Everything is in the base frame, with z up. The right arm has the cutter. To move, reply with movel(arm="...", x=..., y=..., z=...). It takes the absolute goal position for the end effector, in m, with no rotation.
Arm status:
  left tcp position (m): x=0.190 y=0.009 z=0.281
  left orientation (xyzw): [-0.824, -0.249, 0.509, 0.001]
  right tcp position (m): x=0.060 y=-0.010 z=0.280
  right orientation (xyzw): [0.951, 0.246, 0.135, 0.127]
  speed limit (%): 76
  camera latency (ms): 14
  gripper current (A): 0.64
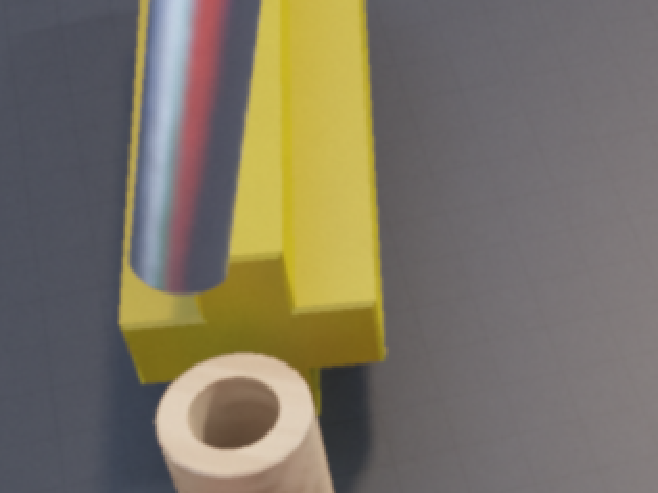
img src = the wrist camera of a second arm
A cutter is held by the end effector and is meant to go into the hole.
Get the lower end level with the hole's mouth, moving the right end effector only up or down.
movel(arm="right", x=0.060, y=-0.010, z=0.250)
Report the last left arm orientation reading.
[-0.824, -0.249, 0.509, 0.001]
